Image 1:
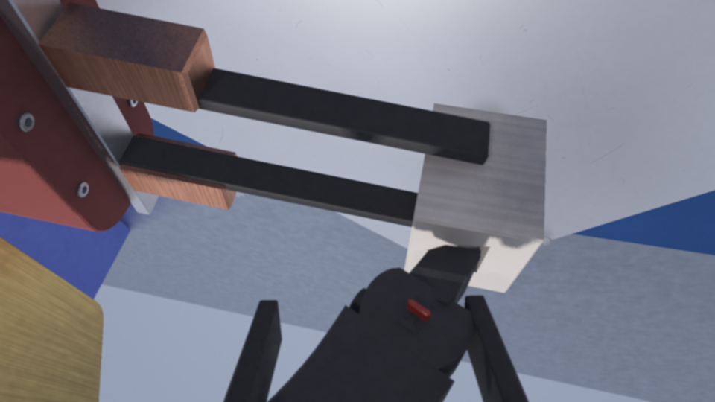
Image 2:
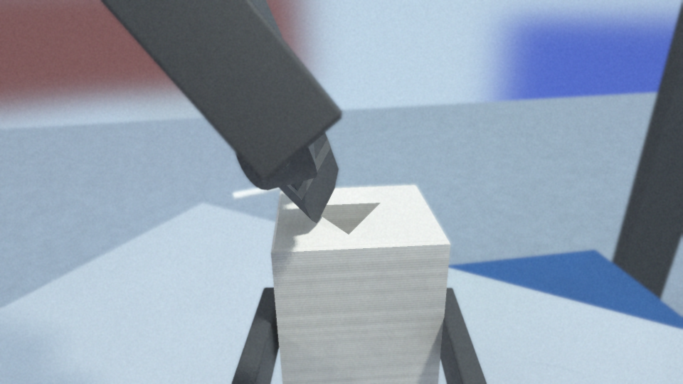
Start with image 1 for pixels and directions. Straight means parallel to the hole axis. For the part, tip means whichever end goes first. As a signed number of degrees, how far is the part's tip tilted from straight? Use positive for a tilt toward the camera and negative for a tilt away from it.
-19°
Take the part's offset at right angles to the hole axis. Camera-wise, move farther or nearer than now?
Farther
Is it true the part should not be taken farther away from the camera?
No
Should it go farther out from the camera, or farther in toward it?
Farther out from the camera, 6.8 mm.
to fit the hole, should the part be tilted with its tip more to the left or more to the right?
left
